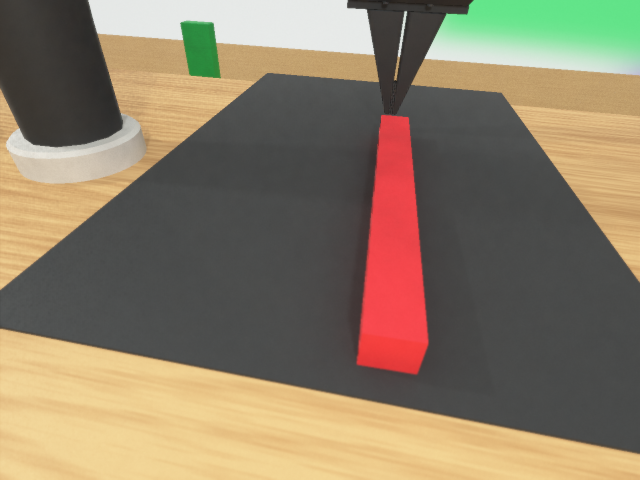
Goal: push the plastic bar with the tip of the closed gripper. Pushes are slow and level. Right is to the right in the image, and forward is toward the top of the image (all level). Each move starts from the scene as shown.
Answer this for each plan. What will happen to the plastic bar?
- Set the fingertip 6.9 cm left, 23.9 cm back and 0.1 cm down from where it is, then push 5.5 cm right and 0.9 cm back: It slides, and turns counterclockwise by about 15° (seen from above).
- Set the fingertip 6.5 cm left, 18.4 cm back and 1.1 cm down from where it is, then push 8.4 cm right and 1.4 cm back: It slides, and turns counterclockwise by about 30° (seen from above).
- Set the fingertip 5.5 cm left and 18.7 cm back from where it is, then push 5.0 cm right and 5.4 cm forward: It slides, and turns counterclockwise by about 10° (seen from above).
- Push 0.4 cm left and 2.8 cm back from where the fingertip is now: It slides along with almost no turn.
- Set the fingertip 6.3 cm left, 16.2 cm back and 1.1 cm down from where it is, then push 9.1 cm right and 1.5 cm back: It slides, and turns counterclockwise by about 35° (seen from above).
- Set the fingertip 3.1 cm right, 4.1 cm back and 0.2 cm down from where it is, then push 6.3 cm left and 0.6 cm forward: It slides, and turns counterclockwise by about 20° (seen from above).
